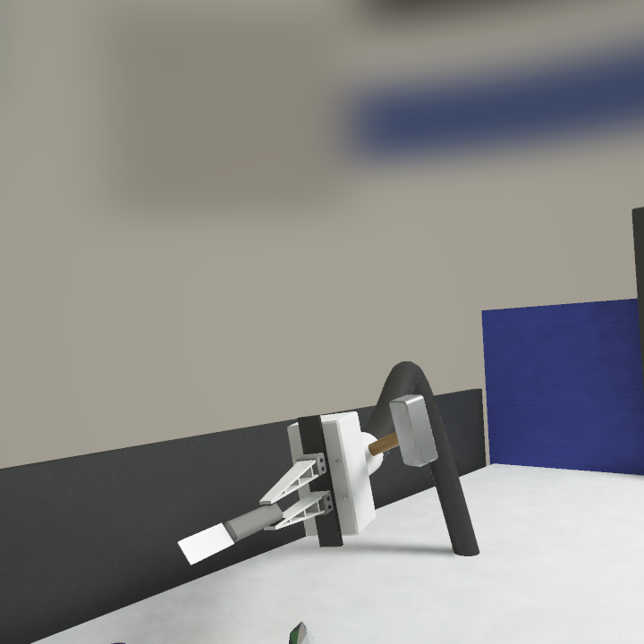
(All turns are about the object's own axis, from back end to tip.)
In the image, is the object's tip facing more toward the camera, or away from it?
toward
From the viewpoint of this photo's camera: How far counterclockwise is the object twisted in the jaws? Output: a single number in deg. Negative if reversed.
30.5
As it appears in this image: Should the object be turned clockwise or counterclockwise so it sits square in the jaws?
clockwise
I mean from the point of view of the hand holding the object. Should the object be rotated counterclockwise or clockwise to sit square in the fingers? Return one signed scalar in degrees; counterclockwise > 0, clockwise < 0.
30.5
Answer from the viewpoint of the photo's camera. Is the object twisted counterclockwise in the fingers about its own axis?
yes
